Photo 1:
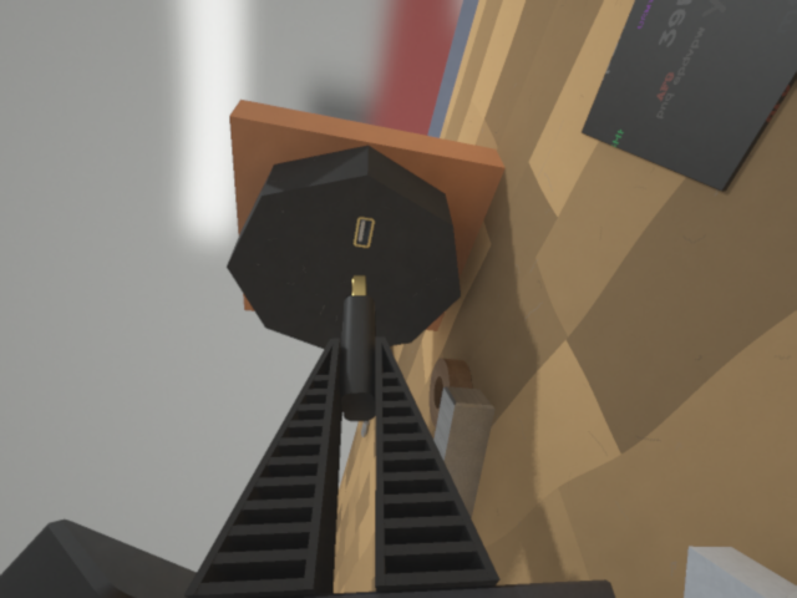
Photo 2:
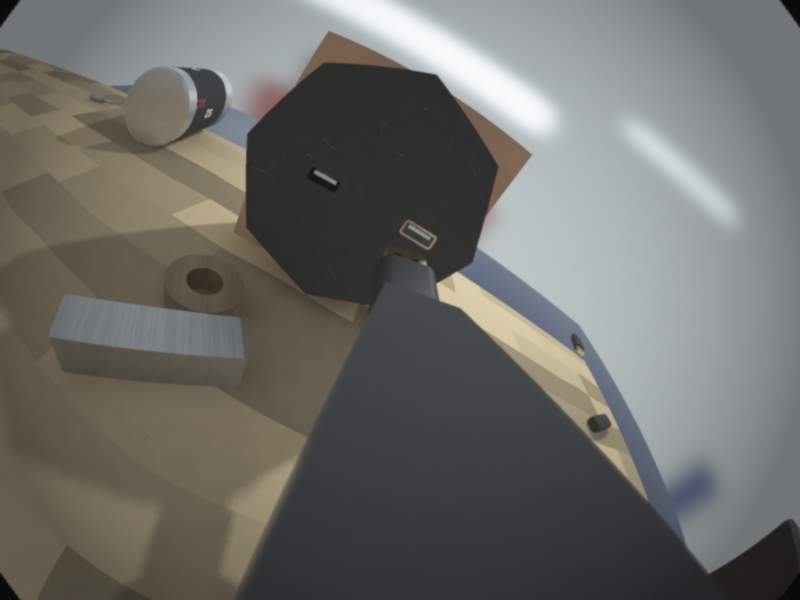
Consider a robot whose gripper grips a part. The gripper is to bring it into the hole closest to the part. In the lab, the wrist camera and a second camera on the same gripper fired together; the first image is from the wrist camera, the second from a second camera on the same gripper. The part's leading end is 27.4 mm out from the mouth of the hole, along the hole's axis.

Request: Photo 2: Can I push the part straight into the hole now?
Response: No. Tilt the part's back end 3° left and 2° closer to the camera, pivoting on its tip. Twist it 12° clockwise, as seen from its back end. Move the part 4.4 mm right and 2.5 mm farther from the camera. Then push it straight in.
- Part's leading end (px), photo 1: [360, 288]
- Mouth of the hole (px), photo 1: [363, 232]
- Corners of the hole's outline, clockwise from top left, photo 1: [359, 218], [372, 220], [367, 246], [355, 244]
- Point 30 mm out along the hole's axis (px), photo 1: [362, 283]
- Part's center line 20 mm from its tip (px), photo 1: [359, 328]
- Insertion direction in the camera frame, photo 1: [-0.04, -0.70, 0.72]
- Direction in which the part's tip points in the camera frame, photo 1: [-0.06, -0.66, 0.75]
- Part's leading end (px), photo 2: [404, 256]
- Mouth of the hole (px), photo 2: [418, 234]
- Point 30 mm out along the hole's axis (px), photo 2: [418, 268]
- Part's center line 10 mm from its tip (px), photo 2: [404, 271]
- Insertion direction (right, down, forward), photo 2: [0.05, -0.52, 0.85]
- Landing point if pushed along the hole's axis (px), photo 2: [406, 228]
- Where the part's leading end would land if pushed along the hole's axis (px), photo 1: [362, 243]

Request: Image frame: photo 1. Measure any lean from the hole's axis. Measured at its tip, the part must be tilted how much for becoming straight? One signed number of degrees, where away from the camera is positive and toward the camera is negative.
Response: -3°

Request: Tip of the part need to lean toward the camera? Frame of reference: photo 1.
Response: Yes

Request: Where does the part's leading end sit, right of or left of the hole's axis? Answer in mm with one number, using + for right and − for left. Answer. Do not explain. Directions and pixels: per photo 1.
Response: -0.5
